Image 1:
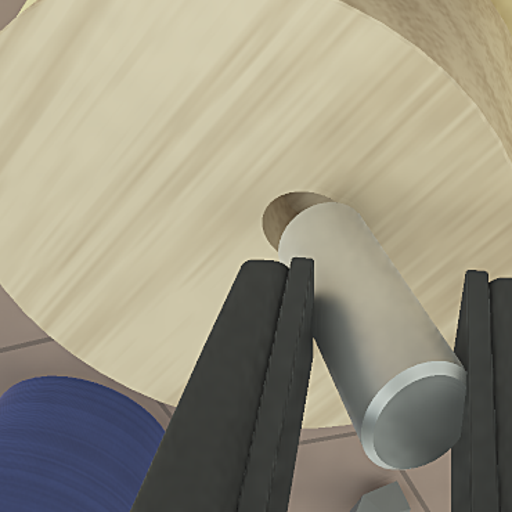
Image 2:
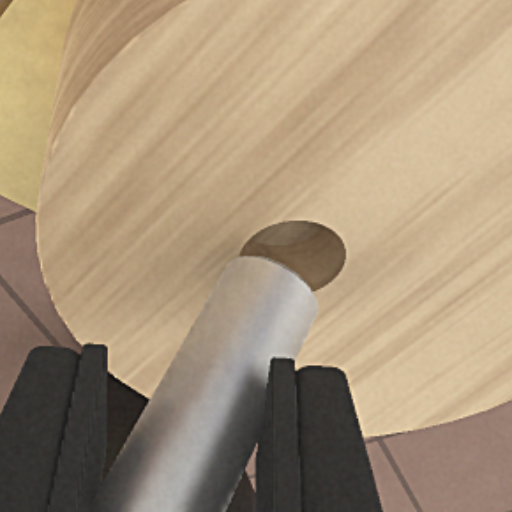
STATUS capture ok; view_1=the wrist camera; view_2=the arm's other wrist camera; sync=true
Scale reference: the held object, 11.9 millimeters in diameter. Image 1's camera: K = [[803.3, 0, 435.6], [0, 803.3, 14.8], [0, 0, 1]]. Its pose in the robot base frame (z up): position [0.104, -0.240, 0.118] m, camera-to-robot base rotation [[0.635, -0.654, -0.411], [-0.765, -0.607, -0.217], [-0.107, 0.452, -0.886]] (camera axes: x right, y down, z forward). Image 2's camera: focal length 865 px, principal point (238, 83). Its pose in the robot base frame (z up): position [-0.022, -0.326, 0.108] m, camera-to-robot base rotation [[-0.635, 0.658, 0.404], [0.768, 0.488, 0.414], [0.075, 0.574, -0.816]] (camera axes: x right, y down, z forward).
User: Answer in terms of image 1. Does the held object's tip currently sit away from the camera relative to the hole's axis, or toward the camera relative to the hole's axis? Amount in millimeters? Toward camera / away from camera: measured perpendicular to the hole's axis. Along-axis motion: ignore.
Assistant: Toward, 1.6 mm

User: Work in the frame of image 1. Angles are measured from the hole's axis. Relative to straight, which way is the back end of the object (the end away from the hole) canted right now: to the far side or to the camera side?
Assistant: Camera side

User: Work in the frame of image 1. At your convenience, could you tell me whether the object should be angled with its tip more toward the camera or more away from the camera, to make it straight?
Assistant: Toward

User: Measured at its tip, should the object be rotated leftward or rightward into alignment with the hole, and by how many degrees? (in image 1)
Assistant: Rightward, 25°

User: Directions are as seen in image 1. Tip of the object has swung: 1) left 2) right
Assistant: 1

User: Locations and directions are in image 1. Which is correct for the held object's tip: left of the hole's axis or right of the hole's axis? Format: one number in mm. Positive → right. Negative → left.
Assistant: 2.0

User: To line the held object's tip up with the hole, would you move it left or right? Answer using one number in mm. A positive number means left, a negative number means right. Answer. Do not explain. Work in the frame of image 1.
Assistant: 2.0
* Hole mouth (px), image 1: (309, 229)
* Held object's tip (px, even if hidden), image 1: (321, 240)
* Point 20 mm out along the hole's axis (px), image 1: (265, 351)
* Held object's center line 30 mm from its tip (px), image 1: (407, 394)
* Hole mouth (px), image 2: (292, 260)
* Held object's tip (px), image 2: (274, 284)
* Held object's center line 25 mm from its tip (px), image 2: (170, 484)
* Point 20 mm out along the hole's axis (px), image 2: (317, 407)
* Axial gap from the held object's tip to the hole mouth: 2.8 mm
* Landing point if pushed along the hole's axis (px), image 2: (271, 266)
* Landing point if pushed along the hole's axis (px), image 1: (326, 225)
